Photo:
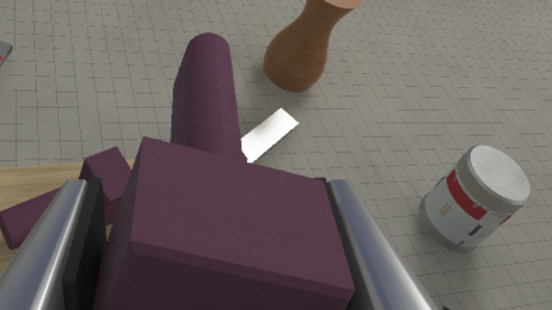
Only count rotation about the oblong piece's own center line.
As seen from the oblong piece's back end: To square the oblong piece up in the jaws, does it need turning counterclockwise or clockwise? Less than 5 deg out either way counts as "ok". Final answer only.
Counterclockwise
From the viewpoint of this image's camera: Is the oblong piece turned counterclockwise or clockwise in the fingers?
Clockwise
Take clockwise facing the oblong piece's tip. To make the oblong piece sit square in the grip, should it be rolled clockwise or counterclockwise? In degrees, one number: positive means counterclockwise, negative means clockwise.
-18
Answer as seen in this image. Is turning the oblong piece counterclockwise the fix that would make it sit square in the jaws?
Yes
